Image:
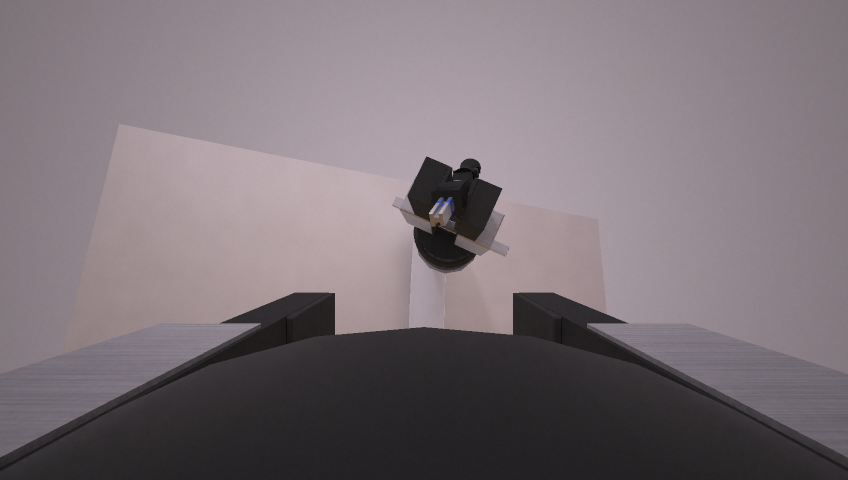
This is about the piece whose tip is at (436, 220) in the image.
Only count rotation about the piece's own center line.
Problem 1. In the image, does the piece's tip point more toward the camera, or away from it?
Toward

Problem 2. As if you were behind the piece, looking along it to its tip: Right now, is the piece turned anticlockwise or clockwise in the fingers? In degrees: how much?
Clockwise, 29 degrees
